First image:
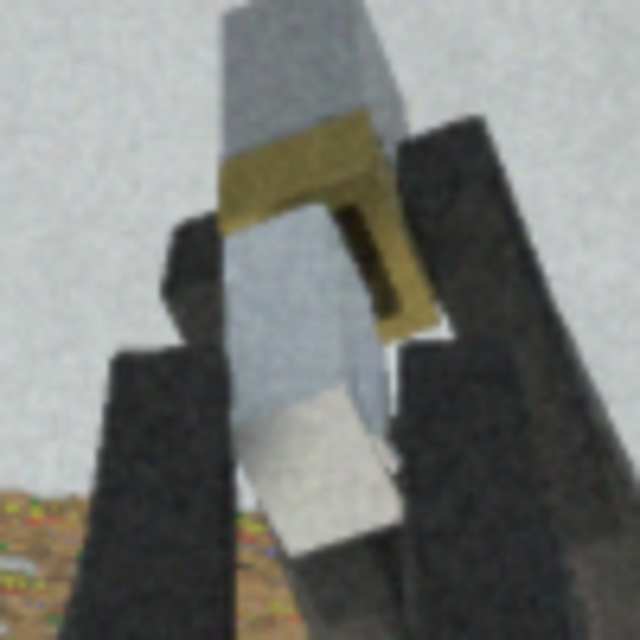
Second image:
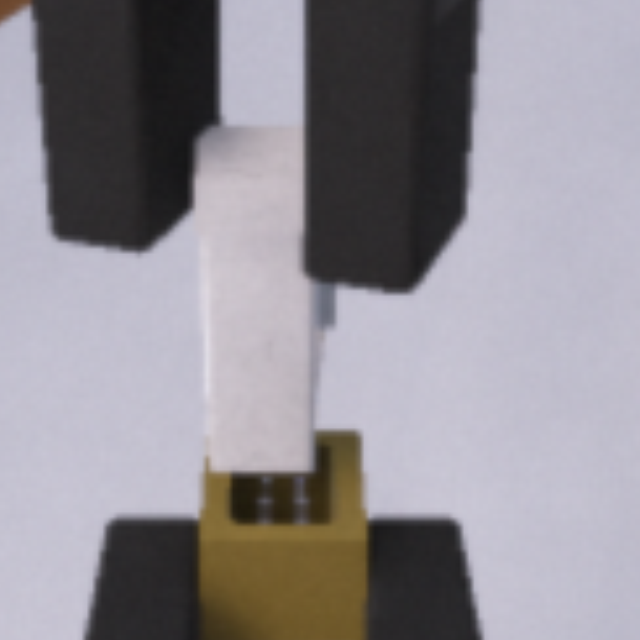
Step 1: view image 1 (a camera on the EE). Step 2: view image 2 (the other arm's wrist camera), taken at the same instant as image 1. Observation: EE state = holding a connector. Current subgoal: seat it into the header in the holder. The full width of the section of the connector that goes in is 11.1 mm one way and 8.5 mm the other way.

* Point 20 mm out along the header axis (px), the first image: [342, 417]
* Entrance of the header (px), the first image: [331, 276]
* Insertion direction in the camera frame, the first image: [-0.03, -0.52, 0.85]
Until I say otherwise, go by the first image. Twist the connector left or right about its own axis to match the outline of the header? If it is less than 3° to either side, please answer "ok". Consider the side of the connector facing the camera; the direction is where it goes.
ok
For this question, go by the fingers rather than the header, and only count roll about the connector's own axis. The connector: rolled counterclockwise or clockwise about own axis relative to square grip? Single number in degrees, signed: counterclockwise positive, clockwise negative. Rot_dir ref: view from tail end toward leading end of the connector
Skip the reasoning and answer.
21
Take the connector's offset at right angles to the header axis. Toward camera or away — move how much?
2.3 mm away from the camera.
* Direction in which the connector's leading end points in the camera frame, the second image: [0.00, 0.78, 0.63]
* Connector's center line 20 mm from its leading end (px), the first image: [312, 432]
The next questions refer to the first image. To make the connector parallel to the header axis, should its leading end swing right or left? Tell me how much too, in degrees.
Right, 1°
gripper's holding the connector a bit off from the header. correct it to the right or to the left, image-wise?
to the right
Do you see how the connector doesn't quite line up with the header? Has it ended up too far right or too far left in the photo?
It's ended up too far left.
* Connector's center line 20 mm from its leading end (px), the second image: [258, 219]
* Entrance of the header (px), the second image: [283, 482]
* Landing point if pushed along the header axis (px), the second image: [262, 461]
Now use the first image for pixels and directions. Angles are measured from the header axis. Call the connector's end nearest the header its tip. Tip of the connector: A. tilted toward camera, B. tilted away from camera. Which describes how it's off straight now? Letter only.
A
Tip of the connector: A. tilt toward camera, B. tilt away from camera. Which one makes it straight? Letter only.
B
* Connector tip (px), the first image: [298, 271]
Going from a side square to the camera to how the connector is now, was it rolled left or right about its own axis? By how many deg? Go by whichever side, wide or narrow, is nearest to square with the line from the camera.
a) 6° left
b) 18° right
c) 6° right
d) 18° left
d
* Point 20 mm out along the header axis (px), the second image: [283, 262]
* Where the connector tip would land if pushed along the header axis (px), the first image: [297, 253]
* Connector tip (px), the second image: [262, 432]
